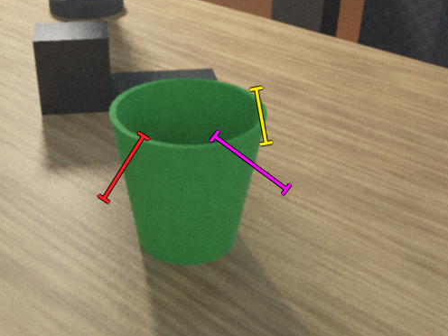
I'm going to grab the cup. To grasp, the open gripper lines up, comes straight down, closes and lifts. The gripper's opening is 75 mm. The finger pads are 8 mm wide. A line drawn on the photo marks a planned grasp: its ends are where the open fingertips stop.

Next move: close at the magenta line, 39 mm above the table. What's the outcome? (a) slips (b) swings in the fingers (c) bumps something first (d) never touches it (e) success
a
